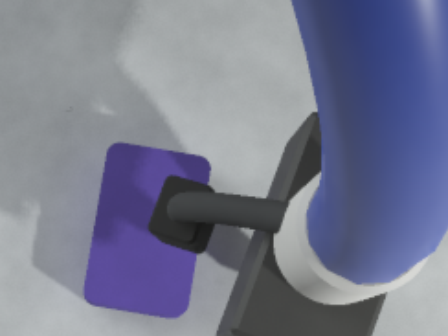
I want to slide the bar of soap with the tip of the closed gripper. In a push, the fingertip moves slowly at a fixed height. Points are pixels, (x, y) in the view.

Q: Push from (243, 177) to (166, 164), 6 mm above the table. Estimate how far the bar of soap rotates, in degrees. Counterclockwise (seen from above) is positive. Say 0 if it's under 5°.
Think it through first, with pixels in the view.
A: In the view, it goes mostly left.
The center of mass is at (146, 231).
The push's line passes above the center of mass.
Pushing left, above the center of mass, turns it counterclockwise.
Answer: 29
